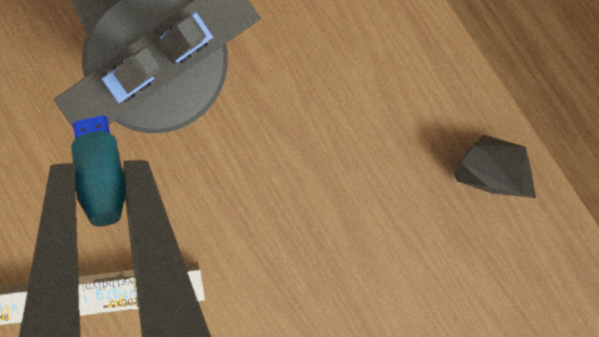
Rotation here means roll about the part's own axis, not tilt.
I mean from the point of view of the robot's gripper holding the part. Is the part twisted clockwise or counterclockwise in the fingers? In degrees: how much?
Counterclockwise, 10 degrees
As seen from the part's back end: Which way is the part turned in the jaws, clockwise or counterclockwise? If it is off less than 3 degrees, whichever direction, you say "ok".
Counterclockwise
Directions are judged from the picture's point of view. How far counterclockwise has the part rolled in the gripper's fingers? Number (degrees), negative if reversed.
10
